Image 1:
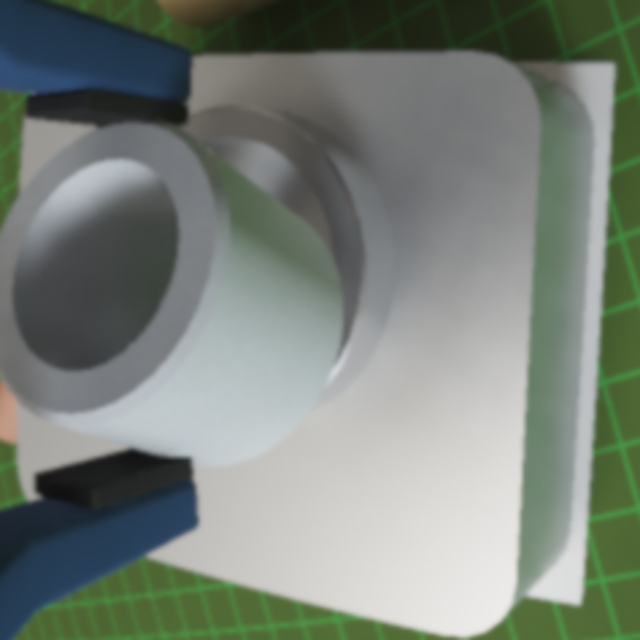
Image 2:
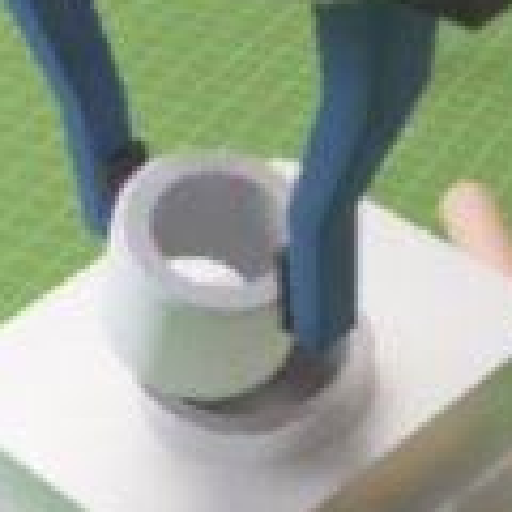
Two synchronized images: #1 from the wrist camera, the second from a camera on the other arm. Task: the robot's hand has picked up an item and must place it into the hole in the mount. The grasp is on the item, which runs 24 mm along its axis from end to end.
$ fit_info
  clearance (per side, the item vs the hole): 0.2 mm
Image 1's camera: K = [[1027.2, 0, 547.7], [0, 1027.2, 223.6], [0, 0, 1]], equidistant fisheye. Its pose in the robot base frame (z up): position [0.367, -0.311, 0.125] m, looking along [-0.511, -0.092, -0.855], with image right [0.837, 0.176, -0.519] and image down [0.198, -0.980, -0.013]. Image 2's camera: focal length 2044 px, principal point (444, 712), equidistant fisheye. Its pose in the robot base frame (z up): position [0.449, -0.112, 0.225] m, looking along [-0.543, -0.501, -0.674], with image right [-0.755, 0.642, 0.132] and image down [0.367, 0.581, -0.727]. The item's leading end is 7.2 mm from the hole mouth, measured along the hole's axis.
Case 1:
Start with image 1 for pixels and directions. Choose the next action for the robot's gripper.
Tilt the item's back end 21 degrees down in the image and 4 degrees away from the camera, pivoting on its leading end. Move the item 7.6 mm up in the image and 4.2 mm away from the camera. Then push it straight in.
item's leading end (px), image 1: (222, 330)
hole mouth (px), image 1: (223, 267)
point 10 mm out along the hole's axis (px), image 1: (174, 270)
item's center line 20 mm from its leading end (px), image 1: (117, 276)
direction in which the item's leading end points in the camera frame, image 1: [0.28, 0.36, 0.89]
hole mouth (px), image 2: (252, 347)
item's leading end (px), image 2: (196, 314)
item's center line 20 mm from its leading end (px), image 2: (215, 243)
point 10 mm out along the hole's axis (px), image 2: (247, 302)
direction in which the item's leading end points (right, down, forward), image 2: [-0.25, 0.39, 0.89]
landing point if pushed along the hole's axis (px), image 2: (200, 347)
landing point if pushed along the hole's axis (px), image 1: (257, 325)
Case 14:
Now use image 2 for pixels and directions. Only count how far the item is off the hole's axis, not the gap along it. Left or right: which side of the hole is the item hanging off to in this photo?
left
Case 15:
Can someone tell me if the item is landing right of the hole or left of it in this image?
It's landing left of it.
